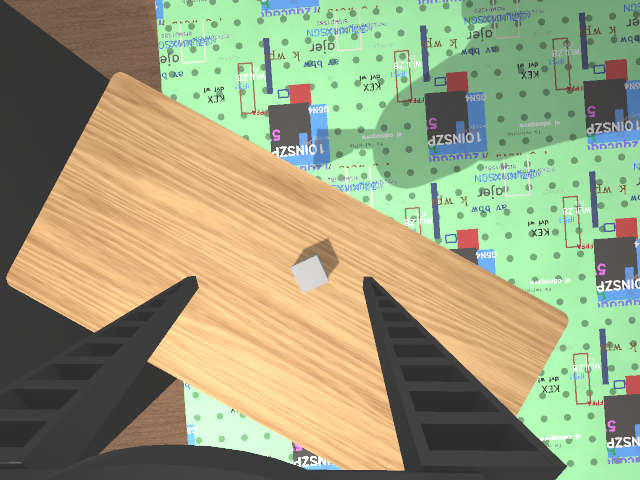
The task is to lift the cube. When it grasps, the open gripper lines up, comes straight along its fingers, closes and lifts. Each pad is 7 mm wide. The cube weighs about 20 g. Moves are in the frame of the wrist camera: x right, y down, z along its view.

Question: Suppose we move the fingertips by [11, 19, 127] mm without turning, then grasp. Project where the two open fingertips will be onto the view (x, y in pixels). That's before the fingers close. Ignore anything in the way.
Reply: [271, 278] and [351, 278]

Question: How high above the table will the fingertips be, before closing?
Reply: 14 mm

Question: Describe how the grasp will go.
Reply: It's held firmly, and lifts cleanly.
